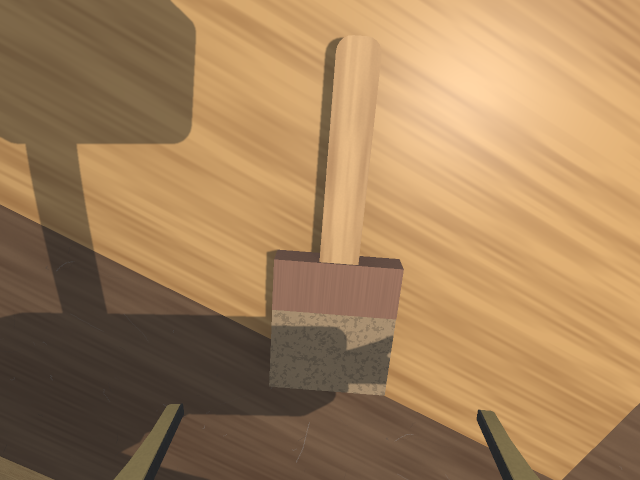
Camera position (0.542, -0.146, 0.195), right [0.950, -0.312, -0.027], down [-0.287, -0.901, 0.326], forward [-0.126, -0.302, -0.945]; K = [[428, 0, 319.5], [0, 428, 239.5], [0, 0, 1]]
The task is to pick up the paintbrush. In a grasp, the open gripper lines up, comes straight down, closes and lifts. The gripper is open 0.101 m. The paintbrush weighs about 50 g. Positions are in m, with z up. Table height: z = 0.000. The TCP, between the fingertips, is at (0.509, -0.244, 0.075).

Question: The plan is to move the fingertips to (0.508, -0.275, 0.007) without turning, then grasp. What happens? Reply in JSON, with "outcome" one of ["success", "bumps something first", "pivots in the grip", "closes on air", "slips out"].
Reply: {"outcome": "success"}

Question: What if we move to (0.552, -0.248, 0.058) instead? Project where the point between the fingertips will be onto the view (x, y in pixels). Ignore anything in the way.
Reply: (441, 360)

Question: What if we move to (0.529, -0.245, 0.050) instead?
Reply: (377, 356)
